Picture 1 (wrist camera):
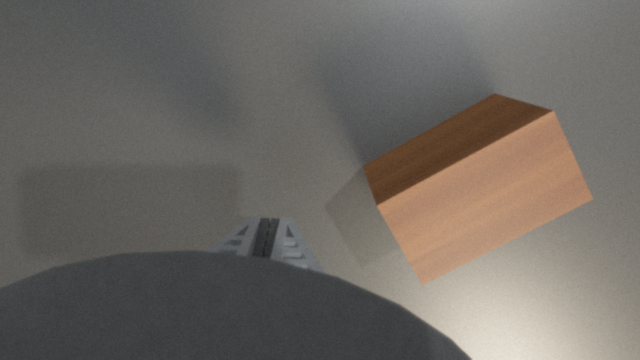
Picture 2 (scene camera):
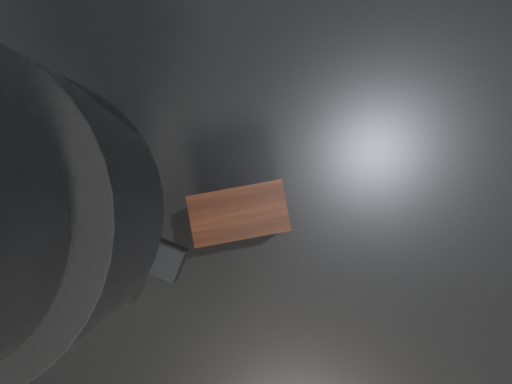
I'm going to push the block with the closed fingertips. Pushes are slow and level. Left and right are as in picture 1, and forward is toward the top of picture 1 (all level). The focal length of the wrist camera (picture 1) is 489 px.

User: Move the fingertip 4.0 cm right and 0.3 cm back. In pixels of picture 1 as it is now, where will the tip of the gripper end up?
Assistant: (430, 244)

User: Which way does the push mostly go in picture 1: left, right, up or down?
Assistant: right

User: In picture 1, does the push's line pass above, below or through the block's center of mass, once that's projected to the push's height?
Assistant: Below it

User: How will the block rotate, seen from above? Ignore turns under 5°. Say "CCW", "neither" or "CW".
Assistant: CCW
